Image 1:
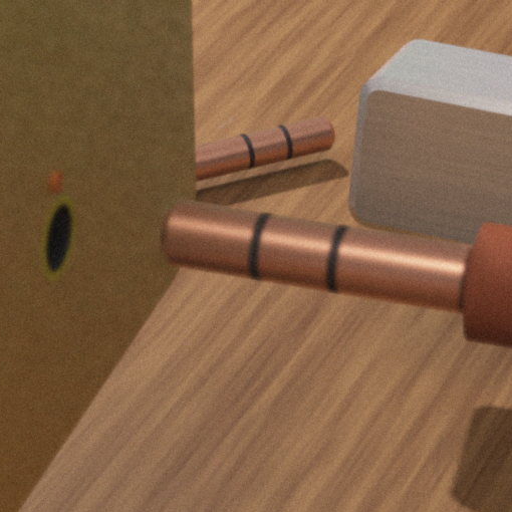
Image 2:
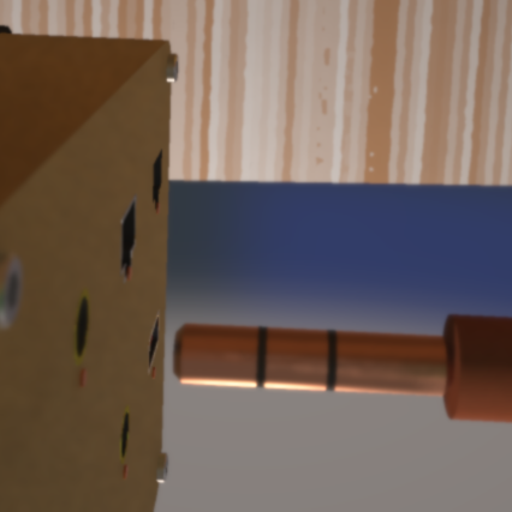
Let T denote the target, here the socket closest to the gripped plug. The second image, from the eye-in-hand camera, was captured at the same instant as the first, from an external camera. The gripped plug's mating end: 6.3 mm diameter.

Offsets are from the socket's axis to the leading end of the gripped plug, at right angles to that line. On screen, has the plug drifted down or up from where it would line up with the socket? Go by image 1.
Up
